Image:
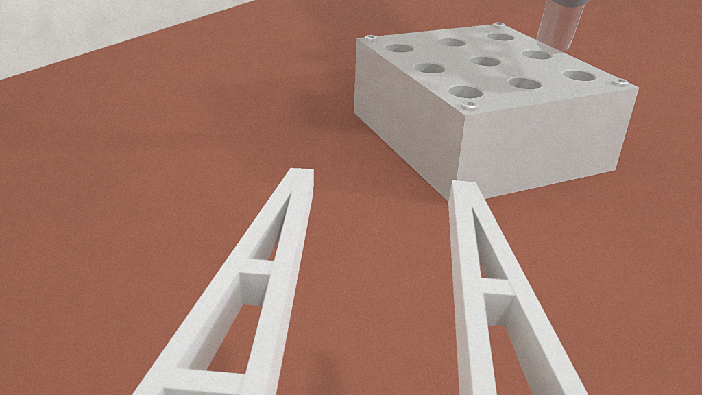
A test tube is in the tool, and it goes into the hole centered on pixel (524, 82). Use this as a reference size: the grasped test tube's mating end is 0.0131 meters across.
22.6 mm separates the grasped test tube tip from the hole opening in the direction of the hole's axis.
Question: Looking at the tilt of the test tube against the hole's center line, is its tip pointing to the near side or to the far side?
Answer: far side
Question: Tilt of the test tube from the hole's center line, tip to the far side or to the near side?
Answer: far side
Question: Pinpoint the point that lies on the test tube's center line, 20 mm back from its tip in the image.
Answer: [565, 5]
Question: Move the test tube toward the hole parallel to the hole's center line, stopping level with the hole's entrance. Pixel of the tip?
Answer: [541, 96]
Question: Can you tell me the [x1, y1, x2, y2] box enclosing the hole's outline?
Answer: [507, 76, 541, 88]
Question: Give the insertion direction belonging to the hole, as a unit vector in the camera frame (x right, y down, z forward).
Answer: [-0.03, 0.85, 0.52]
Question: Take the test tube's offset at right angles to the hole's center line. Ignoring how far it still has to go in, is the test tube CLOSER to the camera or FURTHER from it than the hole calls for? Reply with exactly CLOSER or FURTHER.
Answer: CLOSER
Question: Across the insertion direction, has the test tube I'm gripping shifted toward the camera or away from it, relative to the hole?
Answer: It has shifted toward the camera.
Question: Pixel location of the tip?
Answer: [553, 41]
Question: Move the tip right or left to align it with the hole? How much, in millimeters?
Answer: left, 8.0 mm
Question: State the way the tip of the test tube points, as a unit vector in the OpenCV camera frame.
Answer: [0.08, 0.44, 0.89]
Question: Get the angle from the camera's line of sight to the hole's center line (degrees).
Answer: 70 deg
